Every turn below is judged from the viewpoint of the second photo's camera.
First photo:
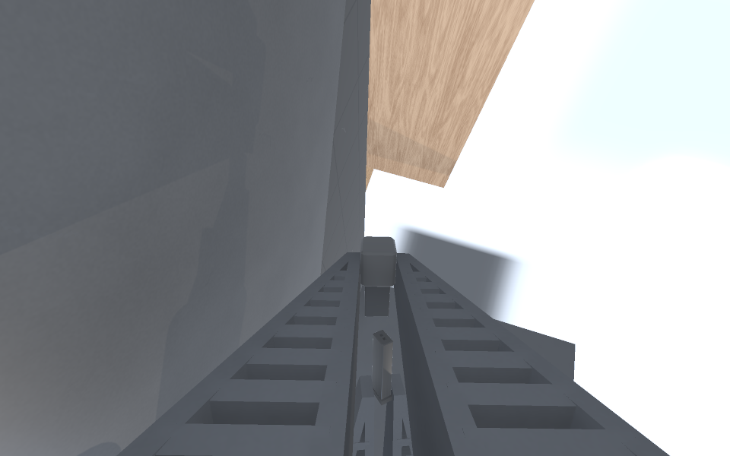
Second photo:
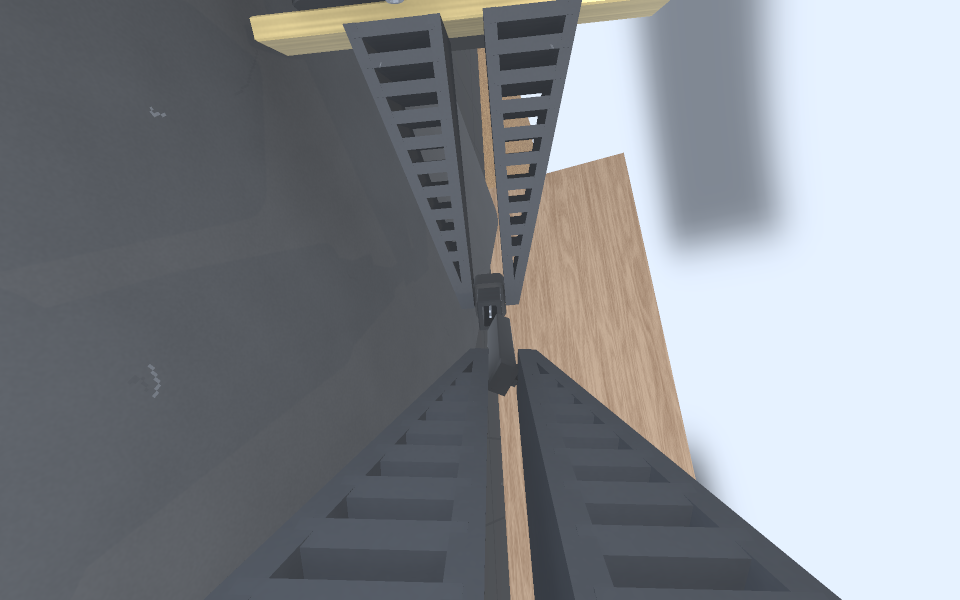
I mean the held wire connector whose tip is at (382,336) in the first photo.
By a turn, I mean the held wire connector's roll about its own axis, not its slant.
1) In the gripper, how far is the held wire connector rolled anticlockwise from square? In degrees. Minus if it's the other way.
-24.0
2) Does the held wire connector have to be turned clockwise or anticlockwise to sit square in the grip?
Anticlockwise
